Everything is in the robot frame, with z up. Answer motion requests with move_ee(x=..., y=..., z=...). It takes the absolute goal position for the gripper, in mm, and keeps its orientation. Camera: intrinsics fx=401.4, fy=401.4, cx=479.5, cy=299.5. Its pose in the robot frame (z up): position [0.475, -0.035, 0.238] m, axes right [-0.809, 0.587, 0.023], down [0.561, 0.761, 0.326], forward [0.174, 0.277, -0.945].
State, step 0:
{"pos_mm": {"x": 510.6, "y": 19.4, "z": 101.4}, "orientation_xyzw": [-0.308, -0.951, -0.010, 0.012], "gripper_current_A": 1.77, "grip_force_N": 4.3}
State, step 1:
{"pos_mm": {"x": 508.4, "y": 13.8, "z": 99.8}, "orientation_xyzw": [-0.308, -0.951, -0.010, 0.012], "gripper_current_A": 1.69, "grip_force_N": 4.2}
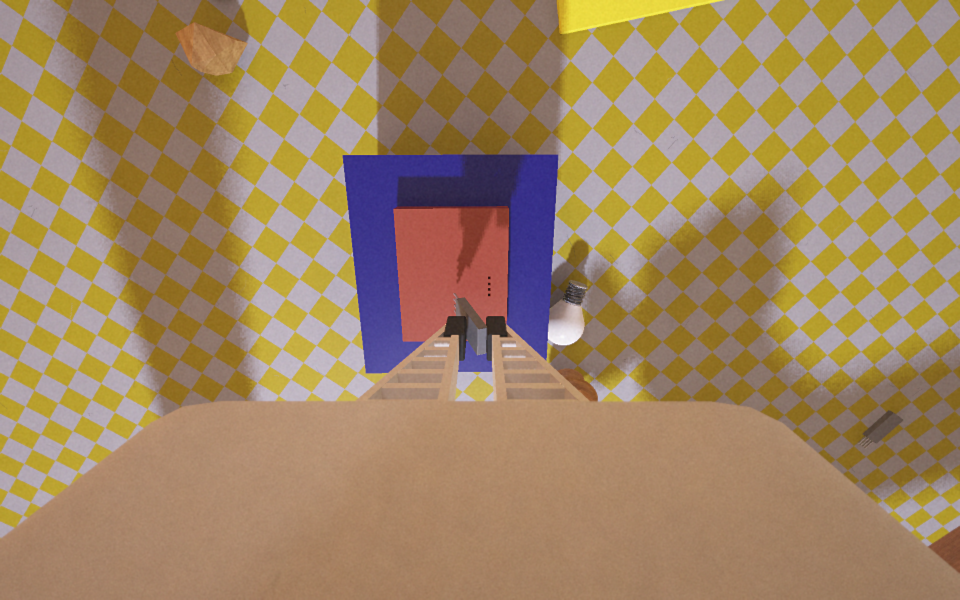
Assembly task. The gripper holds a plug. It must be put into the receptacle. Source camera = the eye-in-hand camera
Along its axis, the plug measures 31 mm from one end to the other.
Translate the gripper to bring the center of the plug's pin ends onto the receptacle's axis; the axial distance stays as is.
move_ee(x=494.0, y=19.0, z=99.8)
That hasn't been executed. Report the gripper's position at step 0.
{"x": 510.6, "y": 19.4, "z": 101.4}
